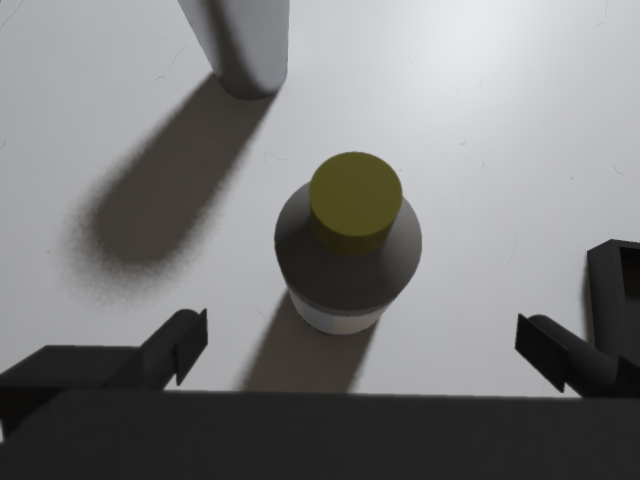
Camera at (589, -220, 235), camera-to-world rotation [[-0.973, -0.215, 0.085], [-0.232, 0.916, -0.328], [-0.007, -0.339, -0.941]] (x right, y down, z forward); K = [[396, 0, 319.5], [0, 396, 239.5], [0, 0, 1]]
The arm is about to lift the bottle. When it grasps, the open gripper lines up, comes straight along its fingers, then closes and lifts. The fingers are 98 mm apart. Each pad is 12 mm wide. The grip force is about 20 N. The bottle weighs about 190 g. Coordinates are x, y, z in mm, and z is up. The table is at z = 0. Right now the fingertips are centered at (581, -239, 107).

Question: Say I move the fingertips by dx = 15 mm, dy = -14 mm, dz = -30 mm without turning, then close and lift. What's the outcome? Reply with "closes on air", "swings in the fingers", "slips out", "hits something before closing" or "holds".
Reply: slips out

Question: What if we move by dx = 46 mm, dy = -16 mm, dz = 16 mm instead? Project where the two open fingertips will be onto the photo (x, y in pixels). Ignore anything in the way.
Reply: (66, 231) and (387, 235)

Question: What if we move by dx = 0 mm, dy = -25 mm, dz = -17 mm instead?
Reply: (241, 266) and (500, 270)
